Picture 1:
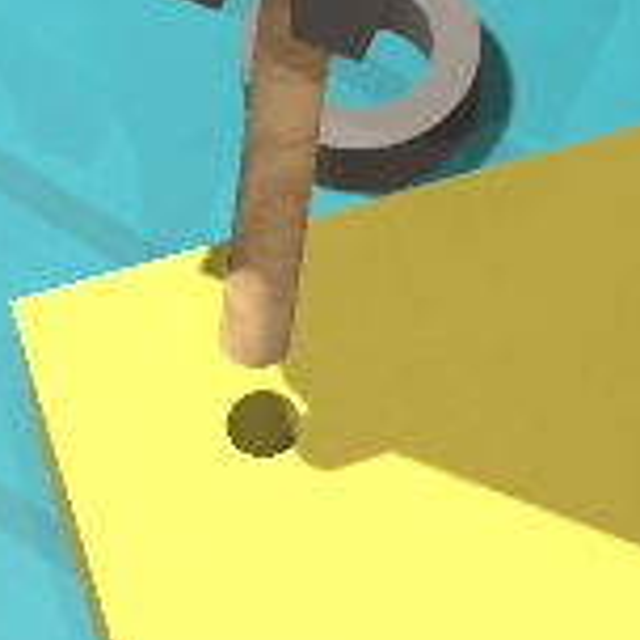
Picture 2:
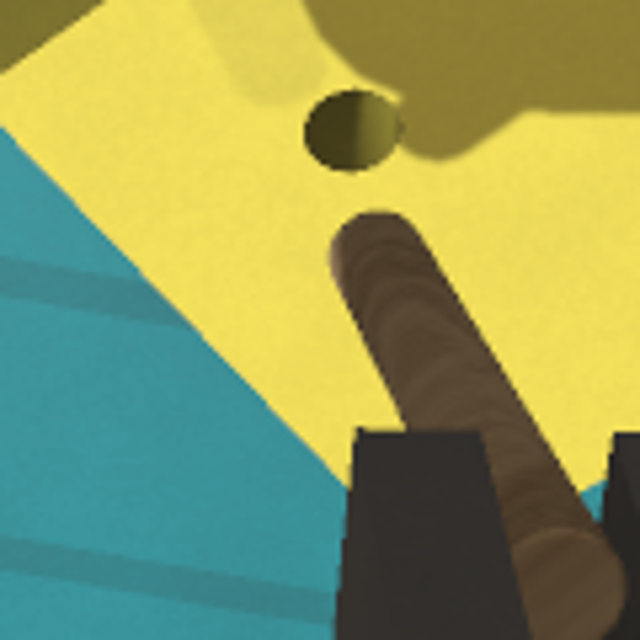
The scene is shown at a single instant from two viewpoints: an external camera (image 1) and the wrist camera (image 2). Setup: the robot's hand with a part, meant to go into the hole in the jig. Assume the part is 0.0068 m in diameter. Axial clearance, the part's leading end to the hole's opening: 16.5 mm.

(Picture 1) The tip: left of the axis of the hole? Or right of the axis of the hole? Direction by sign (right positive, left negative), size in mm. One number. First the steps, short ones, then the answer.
Tip at (253, 344), hole at (263, 423)
Gap along the axis ≈ 16.5 mm
Pushed straight in, it lands at (262, 423)
Its miss has a component of 1.5 px left
Scale that way ≈ 10.31 px/mm
Offset = 1.5 / 10.31 = 0.1 mm
Final answer: -0.1
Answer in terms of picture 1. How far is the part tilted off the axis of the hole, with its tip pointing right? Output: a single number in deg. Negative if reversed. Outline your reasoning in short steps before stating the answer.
Tip at (253, 344)
30 mm back along its center line: (284, 113)
If it were straight, that would be at (236, 187)
The difference has a component of 55.5 px right
At about 11.23 px/mm, that's 55.5 / 11.23 = 4.9 mm
Its back end leans asin(4.9 / 30) = 9° that way, so its tip points left
Final answer: -9
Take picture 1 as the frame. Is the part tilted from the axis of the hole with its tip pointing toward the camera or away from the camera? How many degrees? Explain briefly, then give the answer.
If it were straight, the part would be seen about 28° from end-on
It's seen about 44° from end-on
Its back end leans 44 - 28 = 16° away from the camera, so its tip points toward the camera
Final answer: Toward, 16°
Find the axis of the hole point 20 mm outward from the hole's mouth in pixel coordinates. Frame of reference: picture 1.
(253, 327)
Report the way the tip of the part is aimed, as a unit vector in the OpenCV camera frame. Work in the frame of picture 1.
[-0.11, 0.71, 0.69]
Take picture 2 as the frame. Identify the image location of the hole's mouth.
(352, 131)
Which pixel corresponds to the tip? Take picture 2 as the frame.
(376, 256)
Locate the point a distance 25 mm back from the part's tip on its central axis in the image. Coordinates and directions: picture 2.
(437, 368)
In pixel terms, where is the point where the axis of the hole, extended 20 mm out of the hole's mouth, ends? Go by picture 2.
(384, 284)
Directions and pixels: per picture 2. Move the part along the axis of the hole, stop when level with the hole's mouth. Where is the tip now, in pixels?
(350, 131)
